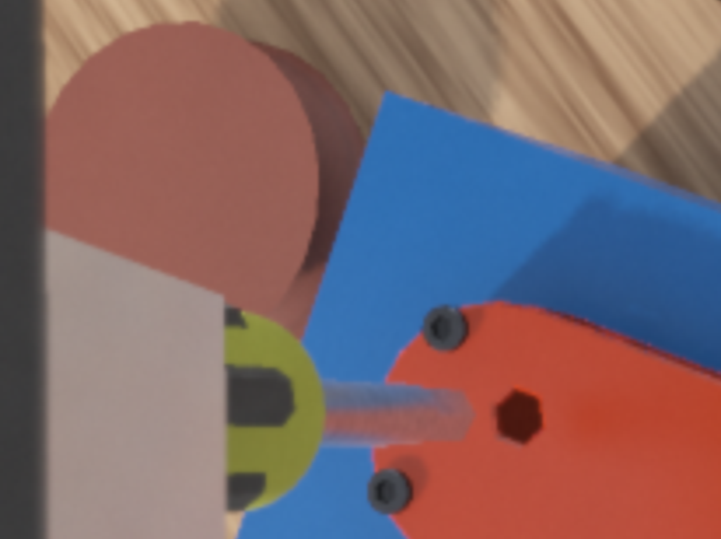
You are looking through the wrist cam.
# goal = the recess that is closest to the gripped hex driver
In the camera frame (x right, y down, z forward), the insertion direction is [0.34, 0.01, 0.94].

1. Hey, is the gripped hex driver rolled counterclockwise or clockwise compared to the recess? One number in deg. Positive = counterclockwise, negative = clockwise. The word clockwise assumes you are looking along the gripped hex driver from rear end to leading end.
21
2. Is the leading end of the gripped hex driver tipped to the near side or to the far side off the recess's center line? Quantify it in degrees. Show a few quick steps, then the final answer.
Leading end at [450, 415]
30 mm back along its center line: [318, 413]
If it were straight, that would be at [287, 408]
The difference has a component of 30.5 px to the near side
At about 10.21 px/mm, that's 30.5 / 10.21 = 3.0 mm
Its rear end leans asin(3.0 / 30) = 6° that way, so its leading end points to the far side
=> Far side, 6°
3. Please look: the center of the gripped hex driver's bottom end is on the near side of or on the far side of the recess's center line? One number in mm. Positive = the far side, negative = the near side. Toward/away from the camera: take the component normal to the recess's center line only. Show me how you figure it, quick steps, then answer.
Leading end at [450, 415], recess at [517, 416]
Gap along the axis ≈ 16.2 mm
Pushed straight in, it lands at [522, 418]
Its miss has a component of 4.9 px to the near side
Scale that way ≈ 8.58 px/mm
Offset = 4.9 / 8.58 = 0.6 mm
=> -0.6
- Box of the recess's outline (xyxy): [493, 388, 541, 443]
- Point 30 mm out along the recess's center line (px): [375, 409]
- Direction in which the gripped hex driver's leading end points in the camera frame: [0.24, 0.00, 0.97]
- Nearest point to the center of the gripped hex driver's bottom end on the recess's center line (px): [445, 413]
